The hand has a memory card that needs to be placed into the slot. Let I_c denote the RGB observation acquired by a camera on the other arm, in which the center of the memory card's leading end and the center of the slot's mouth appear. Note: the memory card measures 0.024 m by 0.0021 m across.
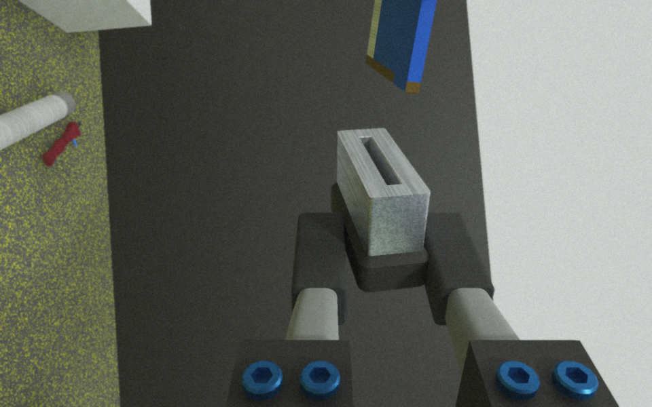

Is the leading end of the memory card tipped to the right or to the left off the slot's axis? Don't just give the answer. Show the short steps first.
Leading end at [388, 77]
10 mm back along its center line: [399, 14]
If it were straight, that would be at [392, 14]
The difference has a component of 6.4 px to the right
At about 6.31 px/mm, that's 6.4 / 6.31 = 1.0 mm
Its back end leans asin(1.0 / 10) = 6° that way, so its leading end points to the left
Final answer: left
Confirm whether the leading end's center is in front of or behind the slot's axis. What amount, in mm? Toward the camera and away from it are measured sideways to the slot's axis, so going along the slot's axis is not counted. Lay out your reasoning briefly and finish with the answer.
Leading end at [388, 77], slot at [378, 158]
Gap along the axis ≈ 22.7 mm
Pushed straight in, it lands at [381, 193]
Its miss has a component of 35.4 px toward the viewer
Scale that way ≈ 2.19 px/mm
Offset = 35.4 / 2.19 = 16.2 mm
Final answer: 16.2 mm in front
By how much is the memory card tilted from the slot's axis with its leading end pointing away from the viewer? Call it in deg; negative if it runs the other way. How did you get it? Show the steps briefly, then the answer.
Leading end at [388, 77]
10 mm back along its center line: [399, 14]
If it were straight, that would be at [392, 14]
The difference has a component of 1.2 px away from the viewer
At about 1.07 px/mm, that's 1.2 / 1.07 = 1.1 mm
Its back end leans asin(1.1 / 10) = 6° that way, so its leading end points toward the viewer
Final answer: -6
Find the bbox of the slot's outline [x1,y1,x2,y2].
[359, 136, 401, 184]
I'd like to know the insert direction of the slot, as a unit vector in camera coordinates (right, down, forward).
[0.00, 0.86, 0.51]
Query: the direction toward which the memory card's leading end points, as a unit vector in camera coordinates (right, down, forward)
[-0.11, 0.90, 0.42]
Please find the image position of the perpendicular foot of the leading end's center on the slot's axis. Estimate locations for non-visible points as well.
[384, 54]
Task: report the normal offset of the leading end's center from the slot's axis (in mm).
16.2
